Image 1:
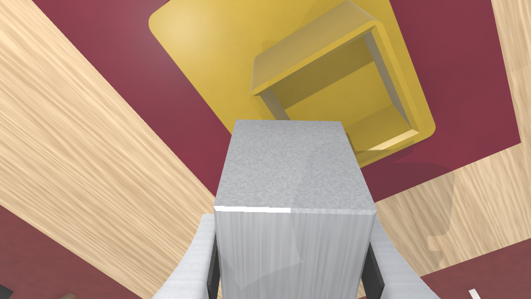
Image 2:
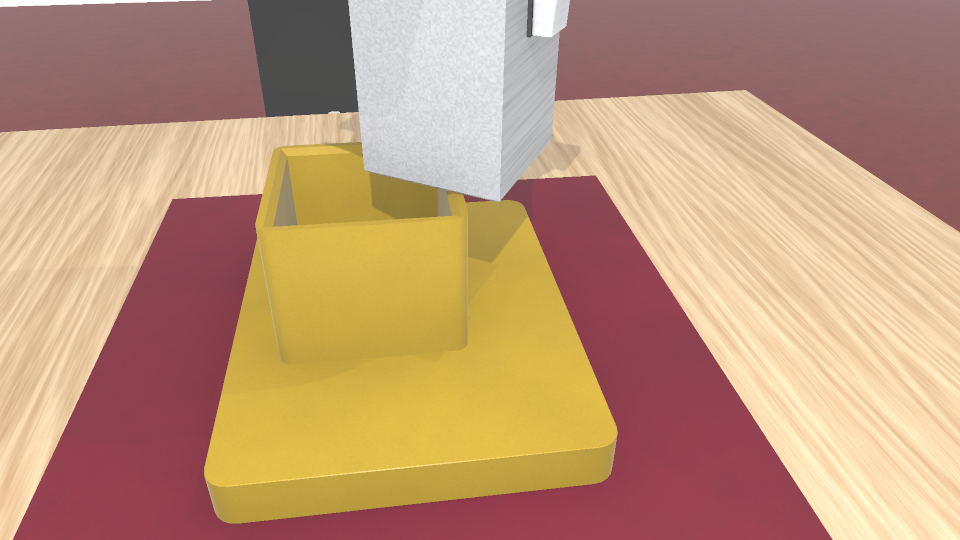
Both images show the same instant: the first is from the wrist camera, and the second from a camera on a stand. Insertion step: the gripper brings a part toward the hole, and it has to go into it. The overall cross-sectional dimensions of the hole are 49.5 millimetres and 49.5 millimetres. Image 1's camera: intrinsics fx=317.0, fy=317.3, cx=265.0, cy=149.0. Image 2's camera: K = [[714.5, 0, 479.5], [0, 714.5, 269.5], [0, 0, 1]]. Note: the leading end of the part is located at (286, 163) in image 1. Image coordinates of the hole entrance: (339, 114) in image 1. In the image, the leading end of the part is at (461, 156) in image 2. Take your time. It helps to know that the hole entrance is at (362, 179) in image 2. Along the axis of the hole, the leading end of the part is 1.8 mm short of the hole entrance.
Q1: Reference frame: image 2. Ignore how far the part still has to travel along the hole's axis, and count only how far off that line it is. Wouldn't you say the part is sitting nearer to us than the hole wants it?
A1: No

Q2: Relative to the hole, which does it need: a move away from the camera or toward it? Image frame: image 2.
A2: toward
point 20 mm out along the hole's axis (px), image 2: (357, 116)
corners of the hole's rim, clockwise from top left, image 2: (286, 150), (436, 143), (452, 212), (271, 223)
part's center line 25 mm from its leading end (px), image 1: (287, 197)
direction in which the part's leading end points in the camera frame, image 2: [-0.01, 0.81, 0.59]
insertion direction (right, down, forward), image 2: [-0.01, 0.84, 0.54]
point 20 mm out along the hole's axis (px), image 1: (349, 139)

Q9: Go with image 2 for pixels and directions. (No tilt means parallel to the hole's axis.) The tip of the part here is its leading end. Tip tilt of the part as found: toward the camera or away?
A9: As found, the tip is tilted 3° away from the camera.

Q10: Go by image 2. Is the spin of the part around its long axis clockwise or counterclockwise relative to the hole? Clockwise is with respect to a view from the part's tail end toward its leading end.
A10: clockwise

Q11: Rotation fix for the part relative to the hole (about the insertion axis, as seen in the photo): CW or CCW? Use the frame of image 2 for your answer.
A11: CCW
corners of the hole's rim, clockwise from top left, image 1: (259, 97), (372, 32), (414, 131), (313, 177)
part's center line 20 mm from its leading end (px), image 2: (461, 96)

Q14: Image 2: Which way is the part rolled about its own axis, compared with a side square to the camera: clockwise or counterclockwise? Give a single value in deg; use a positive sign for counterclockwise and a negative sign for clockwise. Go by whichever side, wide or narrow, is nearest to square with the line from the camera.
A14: -25

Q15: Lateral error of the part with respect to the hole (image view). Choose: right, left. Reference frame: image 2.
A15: Right
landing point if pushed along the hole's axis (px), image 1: (285, 161)
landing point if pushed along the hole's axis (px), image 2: (461, 161)

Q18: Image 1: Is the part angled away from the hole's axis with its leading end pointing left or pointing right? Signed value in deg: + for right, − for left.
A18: 1
